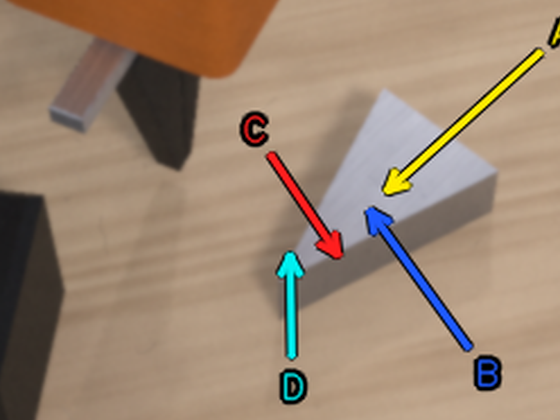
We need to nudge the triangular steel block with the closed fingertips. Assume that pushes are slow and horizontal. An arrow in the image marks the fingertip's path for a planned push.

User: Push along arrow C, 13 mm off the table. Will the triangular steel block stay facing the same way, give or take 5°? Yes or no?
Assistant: No
